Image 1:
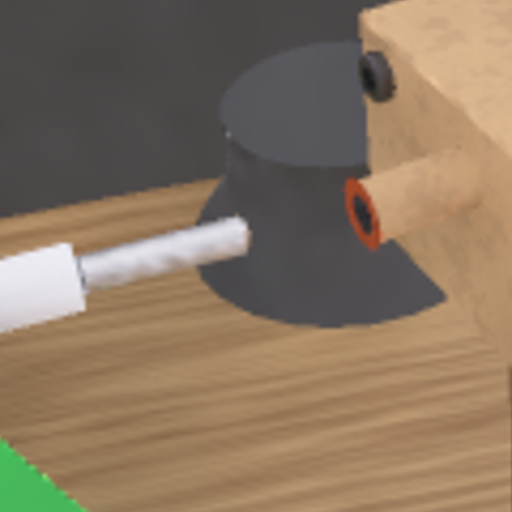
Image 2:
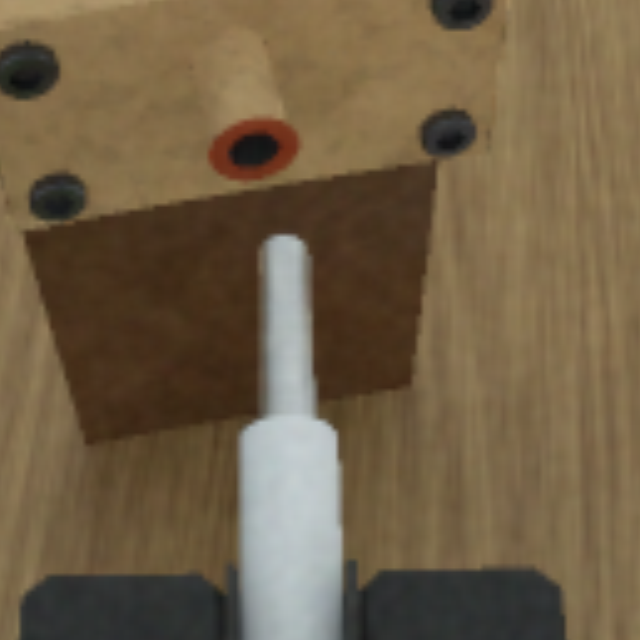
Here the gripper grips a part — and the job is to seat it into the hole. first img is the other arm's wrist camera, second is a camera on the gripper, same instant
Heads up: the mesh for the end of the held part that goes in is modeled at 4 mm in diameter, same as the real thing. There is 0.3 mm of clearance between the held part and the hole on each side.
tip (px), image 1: (247, 233)
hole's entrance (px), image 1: (362, 214)
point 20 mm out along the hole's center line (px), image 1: (190, 277)
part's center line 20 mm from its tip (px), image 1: (57, 281)
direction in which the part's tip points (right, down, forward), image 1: [0.93, -0.27, 0.23]
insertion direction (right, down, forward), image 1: [0.86, -0.40, 0.33]
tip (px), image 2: (283, 245)
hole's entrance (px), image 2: (254, 150)
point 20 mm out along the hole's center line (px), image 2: (302, 333)
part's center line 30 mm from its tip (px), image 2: (291, 592)
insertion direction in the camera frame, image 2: [-0.16, -0.89, 0.43]
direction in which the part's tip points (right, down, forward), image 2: [0.02, -0.91, 0.42]
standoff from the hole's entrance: 13.2 mm
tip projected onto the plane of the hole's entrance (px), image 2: (252, 128)
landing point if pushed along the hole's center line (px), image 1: (361, 192)
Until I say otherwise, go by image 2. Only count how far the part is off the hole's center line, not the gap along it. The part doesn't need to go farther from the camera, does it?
Yes, it does.
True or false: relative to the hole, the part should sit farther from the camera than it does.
True
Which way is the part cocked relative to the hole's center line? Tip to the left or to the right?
right
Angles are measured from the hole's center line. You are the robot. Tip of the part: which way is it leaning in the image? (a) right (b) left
a
